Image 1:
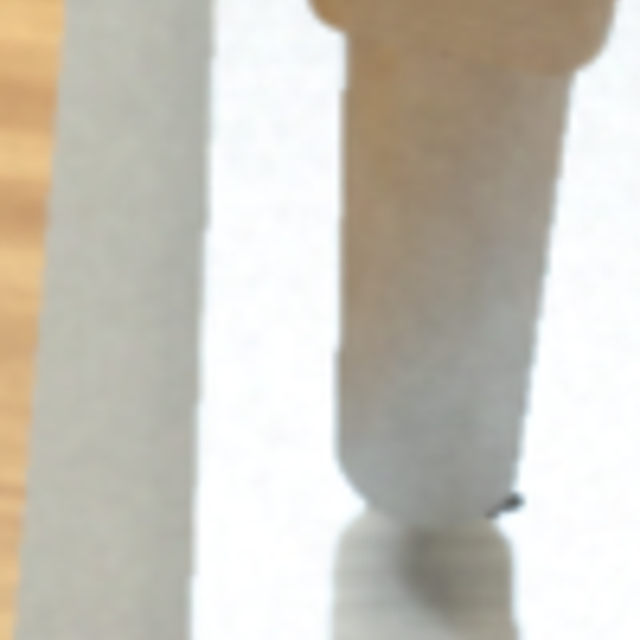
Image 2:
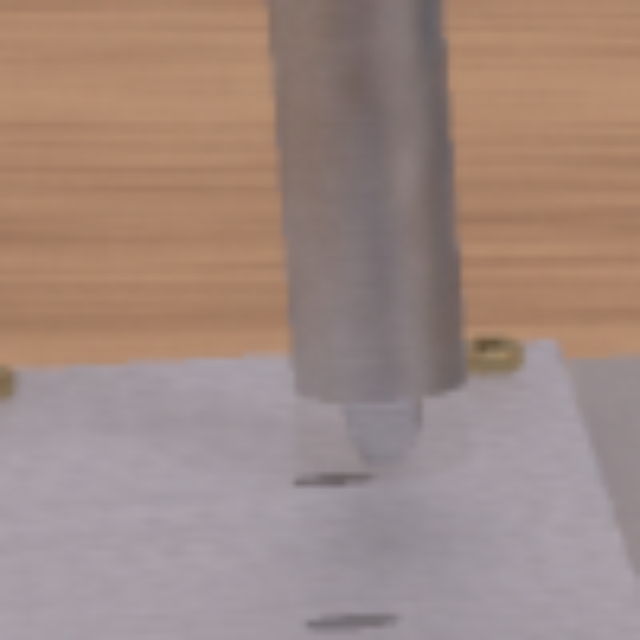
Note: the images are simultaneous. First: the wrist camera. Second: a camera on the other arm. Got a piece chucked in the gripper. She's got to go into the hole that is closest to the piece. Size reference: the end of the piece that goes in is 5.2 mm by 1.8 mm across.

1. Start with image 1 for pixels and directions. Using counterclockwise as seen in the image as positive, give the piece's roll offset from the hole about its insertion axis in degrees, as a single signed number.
-13

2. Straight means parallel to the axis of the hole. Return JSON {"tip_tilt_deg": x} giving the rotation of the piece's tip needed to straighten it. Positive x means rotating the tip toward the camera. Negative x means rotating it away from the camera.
{"tip_tilt_deg": 4}

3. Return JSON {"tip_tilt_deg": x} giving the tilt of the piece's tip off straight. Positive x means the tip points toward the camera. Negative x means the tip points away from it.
{"tip_tilt_deg": -4}

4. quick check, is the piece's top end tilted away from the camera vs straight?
no

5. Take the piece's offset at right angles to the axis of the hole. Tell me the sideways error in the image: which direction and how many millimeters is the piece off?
Left, 3.5 mm

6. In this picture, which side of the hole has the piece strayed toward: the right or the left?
It has strayed toward the left.

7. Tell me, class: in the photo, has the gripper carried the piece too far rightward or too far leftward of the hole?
It has carried it too far leftward.

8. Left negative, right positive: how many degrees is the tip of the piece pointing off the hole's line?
-2°
